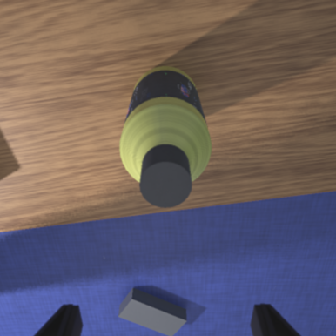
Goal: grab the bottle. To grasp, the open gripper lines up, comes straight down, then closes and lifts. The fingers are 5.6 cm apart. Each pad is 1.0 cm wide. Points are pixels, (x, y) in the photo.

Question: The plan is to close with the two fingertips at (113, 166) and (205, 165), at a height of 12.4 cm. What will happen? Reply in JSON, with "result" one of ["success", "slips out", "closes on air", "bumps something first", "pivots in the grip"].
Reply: {"result": "success"}
